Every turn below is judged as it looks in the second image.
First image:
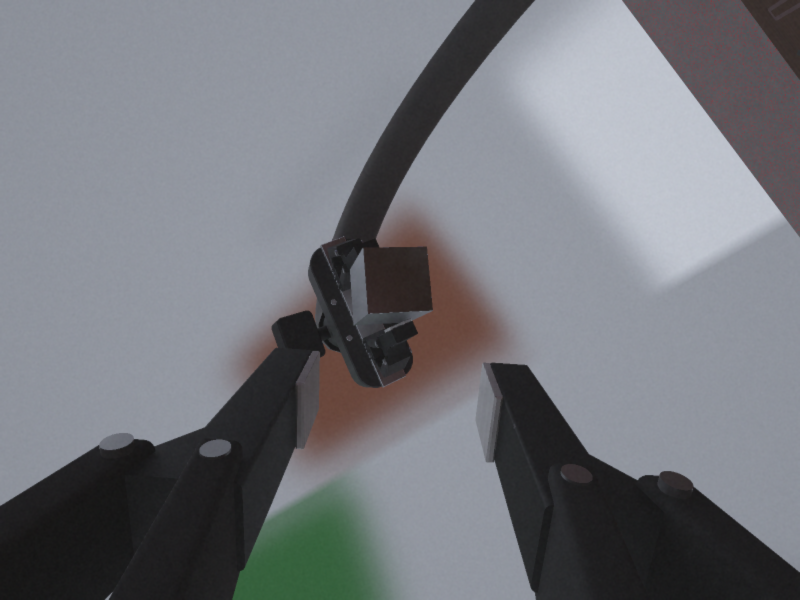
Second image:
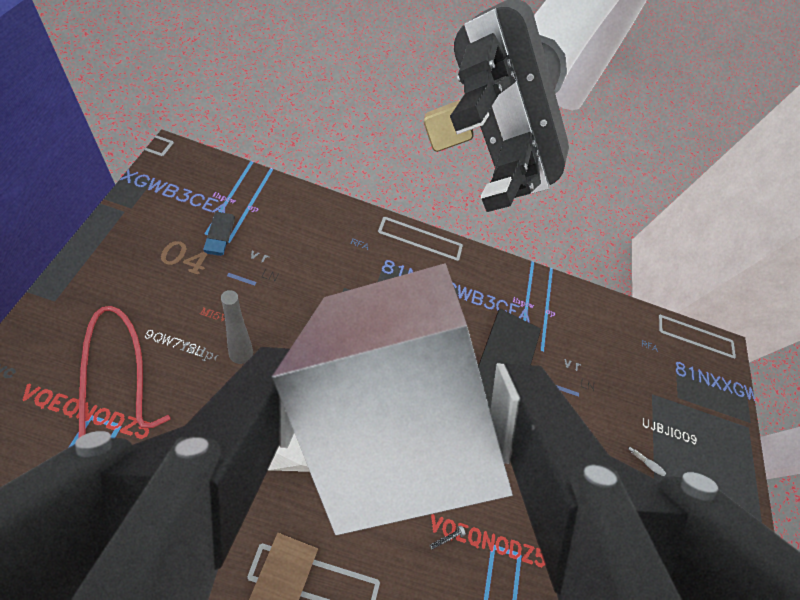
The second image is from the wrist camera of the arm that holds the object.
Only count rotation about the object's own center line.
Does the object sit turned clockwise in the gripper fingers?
No

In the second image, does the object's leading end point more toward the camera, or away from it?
Away

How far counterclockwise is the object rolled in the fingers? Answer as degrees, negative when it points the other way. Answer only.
20
